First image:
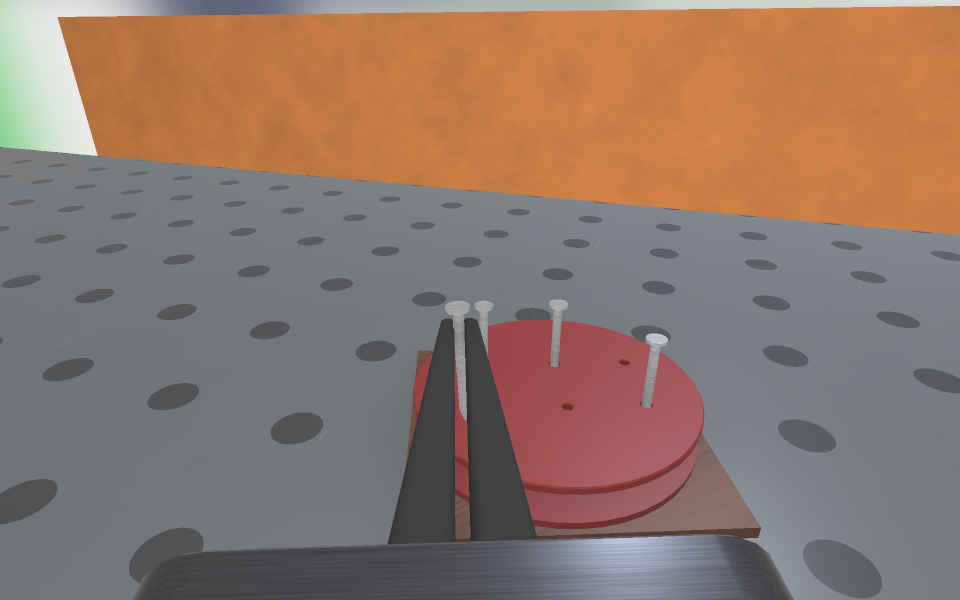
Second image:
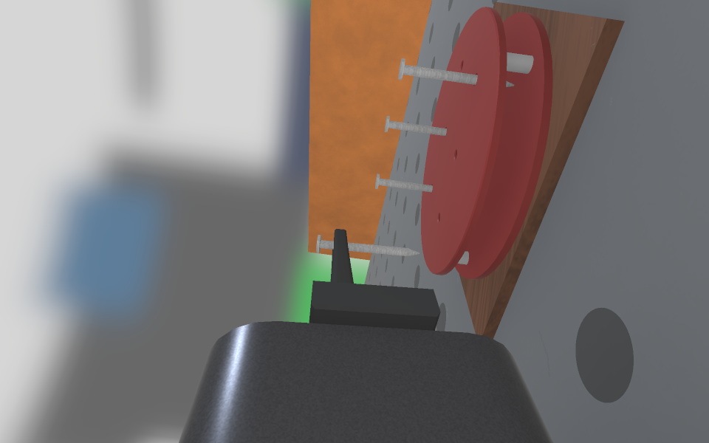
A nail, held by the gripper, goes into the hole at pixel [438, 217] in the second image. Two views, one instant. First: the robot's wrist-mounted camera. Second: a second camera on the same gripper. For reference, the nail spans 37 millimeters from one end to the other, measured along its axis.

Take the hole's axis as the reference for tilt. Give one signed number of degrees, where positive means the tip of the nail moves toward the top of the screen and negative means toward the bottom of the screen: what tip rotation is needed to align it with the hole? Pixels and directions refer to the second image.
-2
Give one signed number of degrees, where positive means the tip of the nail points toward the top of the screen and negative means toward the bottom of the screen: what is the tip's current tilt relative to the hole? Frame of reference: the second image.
2
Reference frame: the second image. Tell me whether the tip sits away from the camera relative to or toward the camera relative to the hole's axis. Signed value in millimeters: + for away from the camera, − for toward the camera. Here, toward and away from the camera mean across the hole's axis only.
-9
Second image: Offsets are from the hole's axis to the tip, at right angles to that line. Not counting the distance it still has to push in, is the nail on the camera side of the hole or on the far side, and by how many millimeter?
On the camera side, 9 mm.
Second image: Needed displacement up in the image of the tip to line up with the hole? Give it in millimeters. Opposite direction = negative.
14
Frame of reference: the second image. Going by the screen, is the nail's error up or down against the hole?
The error is down on the screen.
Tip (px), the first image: (465, 420)
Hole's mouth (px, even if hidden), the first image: (487, 408)
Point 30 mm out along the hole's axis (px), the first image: (488, 325)
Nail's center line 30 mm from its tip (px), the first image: (458, 329)
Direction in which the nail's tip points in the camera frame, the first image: [0.05, 0.90, 0.43]
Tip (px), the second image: (419, 253)
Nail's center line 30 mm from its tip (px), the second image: (336, 245)
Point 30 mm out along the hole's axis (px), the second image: (360, 207)
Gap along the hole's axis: 7 mm
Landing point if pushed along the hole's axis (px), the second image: (439, 256)
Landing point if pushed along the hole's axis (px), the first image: (465, 440)
